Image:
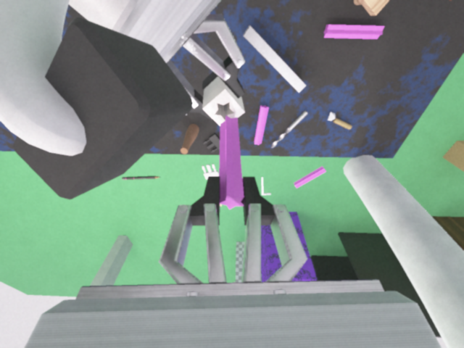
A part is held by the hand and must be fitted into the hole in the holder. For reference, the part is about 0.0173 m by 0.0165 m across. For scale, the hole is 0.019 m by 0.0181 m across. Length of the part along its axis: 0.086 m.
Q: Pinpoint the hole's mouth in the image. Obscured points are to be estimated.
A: (224,110)
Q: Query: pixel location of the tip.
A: (229,122)
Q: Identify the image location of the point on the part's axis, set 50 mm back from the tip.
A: (231,161)
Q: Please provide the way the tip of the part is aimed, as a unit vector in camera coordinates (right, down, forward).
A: [-0.03, -0.76, 0.65]
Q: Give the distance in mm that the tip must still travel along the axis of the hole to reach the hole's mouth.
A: 4.3 mm
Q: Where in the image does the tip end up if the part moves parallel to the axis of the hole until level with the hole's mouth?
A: (229,120)
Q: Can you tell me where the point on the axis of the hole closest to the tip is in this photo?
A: (224,113)
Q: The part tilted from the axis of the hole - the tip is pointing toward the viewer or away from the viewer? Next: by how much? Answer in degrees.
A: Toward, 2°
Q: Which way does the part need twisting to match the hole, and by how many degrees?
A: Counterclockwise, 16°
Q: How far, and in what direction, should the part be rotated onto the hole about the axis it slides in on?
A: 16 degrees counterclockwise
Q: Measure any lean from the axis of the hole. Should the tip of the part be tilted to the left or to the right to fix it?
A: The tip should be tilted to the left.
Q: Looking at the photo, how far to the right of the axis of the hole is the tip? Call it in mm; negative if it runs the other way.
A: 4.4
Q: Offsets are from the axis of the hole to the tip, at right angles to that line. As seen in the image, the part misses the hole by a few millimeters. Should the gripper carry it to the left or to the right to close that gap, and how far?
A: To the left, 4.4 mm
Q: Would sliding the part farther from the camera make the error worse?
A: Yes
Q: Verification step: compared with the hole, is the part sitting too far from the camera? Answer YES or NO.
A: YES
